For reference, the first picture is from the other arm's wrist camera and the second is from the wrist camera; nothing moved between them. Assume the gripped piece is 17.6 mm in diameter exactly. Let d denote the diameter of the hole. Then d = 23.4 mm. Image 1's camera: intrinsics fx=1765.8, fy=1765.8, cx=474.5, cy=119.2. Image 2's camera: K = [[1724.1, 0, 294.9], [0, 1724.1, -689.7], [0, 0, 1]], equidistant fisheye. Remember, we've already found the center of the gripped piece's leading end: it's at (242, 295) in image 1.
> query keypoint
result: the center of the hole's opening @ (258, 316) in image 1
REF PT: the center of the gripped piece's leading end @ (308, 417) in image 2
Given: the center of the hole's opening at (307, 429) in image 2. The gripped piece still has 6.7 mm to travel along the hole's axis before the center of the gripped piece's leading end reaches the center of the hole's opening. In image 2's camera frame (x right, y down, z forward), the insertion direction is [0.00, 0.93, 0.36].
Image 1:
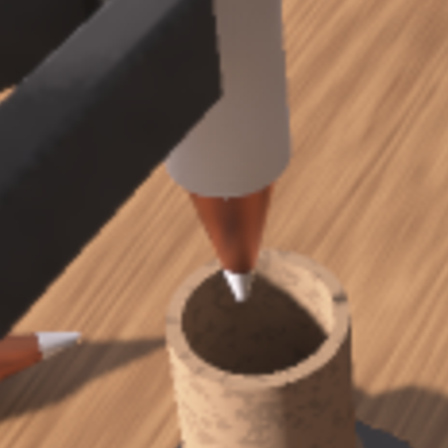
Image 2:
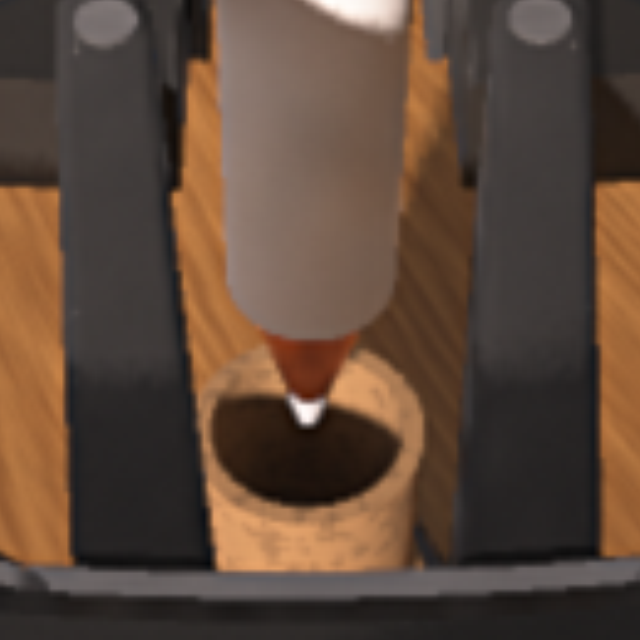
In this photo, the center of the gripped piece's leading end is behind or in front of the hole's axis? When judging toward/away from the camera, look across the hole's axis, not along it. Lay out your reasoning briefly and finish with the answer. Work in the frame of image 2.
Image 2: leading end at (308, 417), hole at (307, 429)
Image 1: leading end at (242, 295), hole at (258, 316)
Let g be the gap along the axis, d the offset away from image 2's camera, and s the offset to the right in image 2
s ≈ 0.2 mm
In image 2 it looks 1.4 mm out along the axis: 0.52 g + 0.85 d = 1.4
In image 1 it looks -2.0 mm across the axis (right is positive): 0.85 d + 0.53 s = -2.0
Solving: g = 6.7 mm, d = -2.5 mm
So: In front
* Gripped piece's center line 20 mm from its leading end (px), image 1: (232, 201)
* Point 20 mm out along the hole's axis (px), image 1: (249, 225)
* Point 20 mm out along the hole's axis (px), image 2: (308, 340)
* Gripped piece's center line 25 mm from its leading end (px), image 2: (310, 299)
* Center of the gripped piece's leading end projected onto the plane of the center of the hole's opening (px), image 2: (308, 445)
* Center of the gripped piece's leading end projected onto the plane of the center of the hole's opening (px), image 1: (245, 324)

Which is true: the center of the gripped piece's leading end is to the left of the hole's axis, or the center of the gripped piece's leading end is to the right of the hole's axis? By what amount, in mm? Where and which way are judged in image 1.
2.0 mm left
